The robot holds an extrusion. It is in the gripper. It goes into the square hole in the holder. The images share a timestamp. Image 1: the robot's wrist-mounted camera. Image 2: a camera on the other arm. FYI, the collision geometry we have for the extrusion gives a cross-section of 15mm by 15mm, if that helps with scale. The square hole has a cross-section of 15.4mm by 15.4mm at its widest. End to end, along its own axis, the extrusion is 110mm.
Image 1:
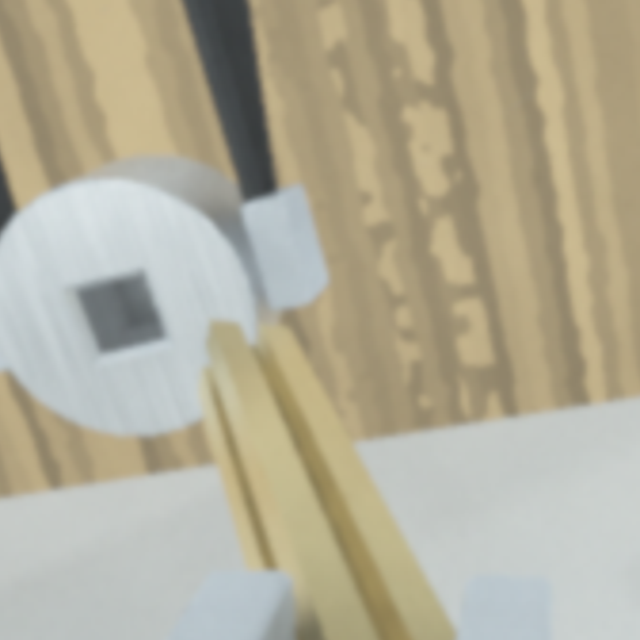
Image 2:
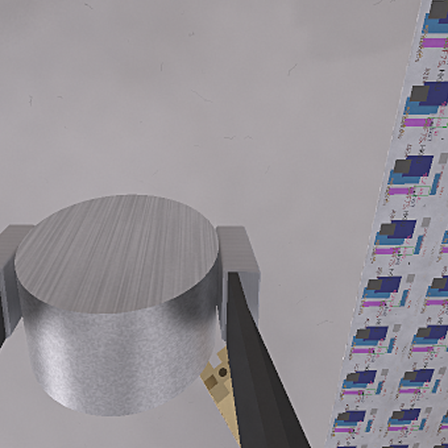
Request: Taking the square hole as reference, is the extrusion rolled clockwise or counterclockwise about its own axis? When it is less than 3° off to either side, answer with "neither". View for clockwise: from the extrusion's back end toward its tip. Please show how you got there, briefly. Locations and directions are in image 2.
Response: Across its tip, its midline runs from (206,386) to (238,358)
Matched to the square hole, that would run from (203,376) to (242,367)
So it's rolled about 28° clockwise
Answer: Clockwise
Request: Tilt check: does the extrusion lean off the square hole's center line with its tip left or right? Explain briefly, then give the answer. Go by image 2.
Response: Tip at (222,372)
10 mm back along its center line: (231,388)
If it were straight, that would be at (222,393)
The difference has a component of 9.8 px right
At about 2.69 px/mm, that's 9.8 / 2.69 = 3.6 mm
Its back end leans asin(3.6 / 10) = 21° that way, so its tip points left
Answer: Left
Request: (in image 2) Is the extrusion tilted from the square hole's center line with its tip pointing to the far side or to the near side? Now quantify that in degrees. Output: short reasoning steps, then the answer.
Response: Tip at (222,372)
10 mm back along its center line: (231,388)
If it were straight, that would be at (222,393)
The difference has a component of 2.7 px to the far side
At about 2.61 px/mm, that's 2.7 / 2.61 = 1.0 mm
Its back end leans asin(1.0 / 10) = 6° that way, so its tip points to the near side
Answer: Near side, 6°
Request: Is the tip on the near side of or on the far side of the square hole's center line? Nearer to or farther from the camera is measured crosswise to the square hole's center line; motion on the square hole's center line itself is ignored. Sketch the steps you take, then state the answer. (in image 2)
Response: Image 2: tip at (222,372), square hole at (123,322)
Image 1: tip at (243,359), square hole at (118,317)
Let g be the gap along the axis, d the offset away from image 2's camera, and s the offset to the right in image 2
s ≈ 33.9 mm
In image 2 it looks 20.5 mm out along the axis: 0.72 g - 0.68 d + 0.12 s = 20.5
In image 1 it looks 21.2 mm across the axis (down is positive): 0.88 d + 0.47 s = 21.2
Solving: g = 28.5 mm, d = 6.0 mm
Answer: Far side
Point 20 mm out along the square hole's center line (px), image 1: (82,349)
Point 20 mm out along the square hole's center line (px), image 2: (126,369)
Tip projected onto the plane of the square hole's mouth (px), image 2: (225,308)
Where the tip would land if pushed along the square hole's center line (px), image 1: (276,313)
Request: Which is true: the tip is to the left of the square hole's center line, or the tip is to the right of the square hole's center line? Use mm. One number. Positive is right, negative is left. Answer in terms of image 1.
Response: 34.4
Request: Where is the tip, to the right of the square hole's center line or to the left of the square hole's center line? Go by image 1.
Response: Right
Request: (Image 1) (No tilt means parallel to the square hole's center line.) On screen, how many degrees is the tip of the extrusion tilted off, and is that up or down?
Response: 2°, up
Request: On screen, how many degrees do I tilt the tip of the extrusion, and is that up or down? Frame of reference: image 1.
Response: 2°, down
